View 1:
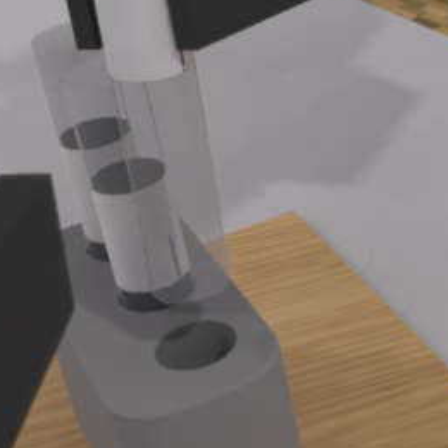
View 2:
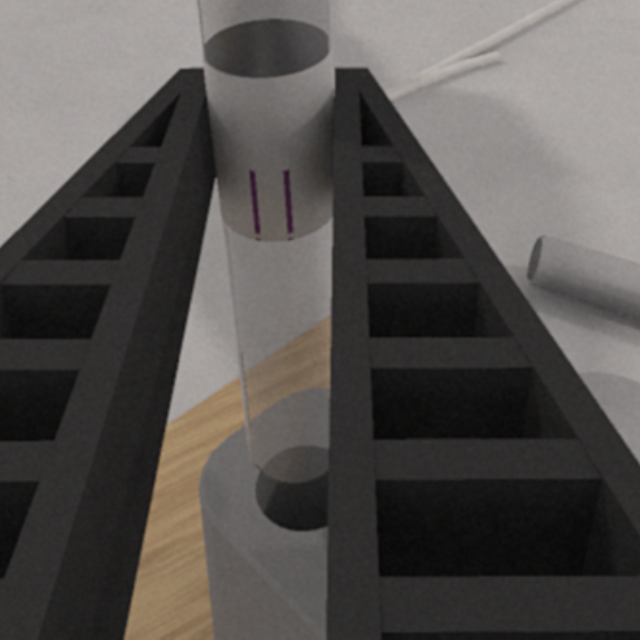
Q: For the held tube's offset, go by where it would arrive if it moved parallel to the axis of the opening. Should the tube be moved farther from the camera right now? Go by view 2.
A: Yes
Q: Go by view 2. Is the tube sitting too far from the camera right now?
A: No
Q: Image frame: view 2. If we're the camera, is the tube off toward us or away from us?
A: toward us
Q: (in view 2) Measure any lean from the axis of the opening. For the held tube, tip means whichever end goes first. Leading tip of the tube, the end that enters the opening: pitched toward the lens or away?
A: Away
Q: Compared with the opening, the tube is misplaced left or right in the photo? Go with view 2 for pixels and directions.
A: Left
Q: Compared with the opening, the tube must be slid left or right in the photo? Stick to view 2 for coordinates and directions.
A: Right
